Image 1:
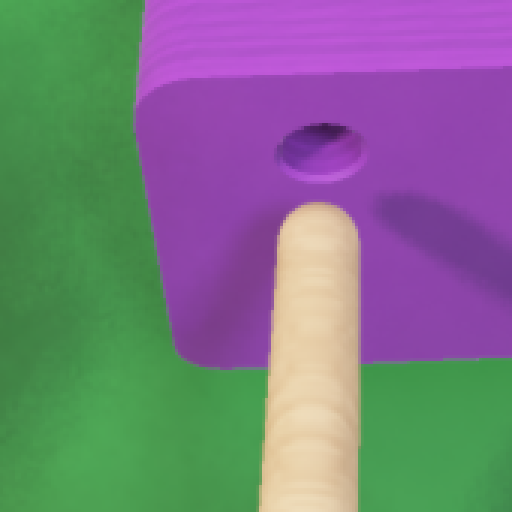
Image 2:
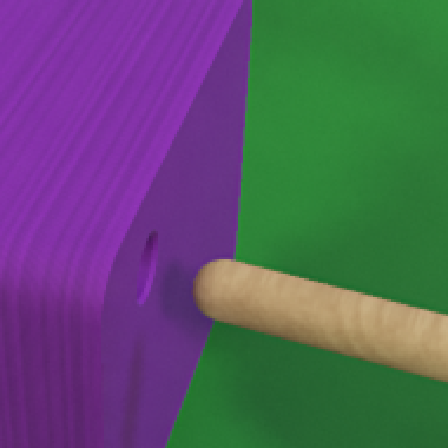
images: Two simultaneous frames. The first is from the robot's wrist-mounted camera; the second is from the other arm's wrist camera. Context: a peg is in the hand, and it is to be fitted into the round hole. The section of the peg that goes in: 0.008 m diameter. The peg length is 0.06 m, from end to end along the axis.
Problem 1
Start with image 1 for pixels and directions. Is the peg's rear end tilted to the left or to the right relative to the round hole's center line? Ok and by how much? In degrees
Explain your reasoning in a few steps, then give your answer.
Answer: Tip at [320, 209]
20 mm back along its center line: [313, 405]
If it were straight, that would be at [332, 404]
The difference has a component of 19.8 px to the left
At about 11.53 px/mm, that's 19.8 / 11.53 = 1.7 mm
Its rear end leans asin(1.7 / 20) = 5° that way, so its tip points to the right
Answer: 5° left
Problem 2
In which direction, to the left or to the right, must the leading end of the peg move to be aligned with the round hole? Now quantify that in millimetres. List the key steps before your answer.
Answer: Tip at [320, 209], round hole at [322, 154]
Gap along the axis ≈ 6.5 mm
Pushed straight in, it lands at [316, 157]
Its miss has a component of 5.6 px to the left
Scale that way ≈ 9.5 px/mm
Offset = 5.6 / 9.5 = 0.6 mm
Answer: 0.6 mm right
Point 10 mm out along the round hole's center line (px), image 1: [327, 236]
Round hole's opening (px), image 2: [147, 267]
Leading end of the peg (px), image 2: [194, 282]
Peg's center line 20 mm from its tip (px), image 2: [344, 322]
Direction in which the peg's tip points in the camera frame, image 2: [-0.94, -0.25, 0.23]
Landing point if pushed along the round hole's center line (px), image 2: [146, 272]
